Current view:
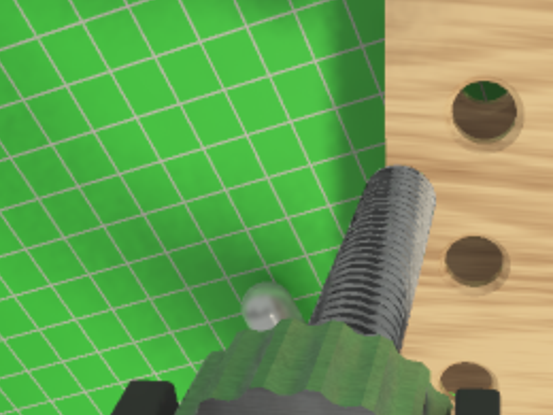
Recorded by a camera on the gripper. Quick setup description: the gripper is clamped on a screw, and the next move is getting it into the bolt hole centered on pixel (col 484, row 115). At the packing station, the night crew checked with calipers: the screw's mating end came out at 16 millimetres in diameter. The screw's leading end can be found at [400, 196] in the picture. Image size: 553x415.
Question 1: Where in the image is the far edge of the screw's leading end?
[397, 226]

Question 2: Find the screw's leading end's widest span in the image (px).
68

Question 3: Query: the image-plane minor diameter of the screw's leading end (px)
60

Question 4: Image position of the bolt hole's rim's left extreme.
[451, 110]

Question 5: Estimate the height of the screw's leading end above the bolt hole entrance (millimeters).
42.0

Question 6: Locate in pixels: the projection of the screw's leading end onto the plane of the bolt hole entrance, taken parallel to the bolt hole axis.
[416, 125]

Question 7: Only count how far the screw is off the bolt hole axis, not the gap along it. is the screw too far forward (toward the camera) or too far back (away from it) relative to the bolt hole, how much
too far back, 5.3 mm

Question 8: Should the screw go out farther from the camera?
No

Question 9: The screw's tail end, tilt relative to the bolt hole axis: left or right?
Left

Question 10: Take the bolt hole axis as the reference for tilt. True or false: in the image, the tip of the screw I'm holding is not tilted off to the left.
True
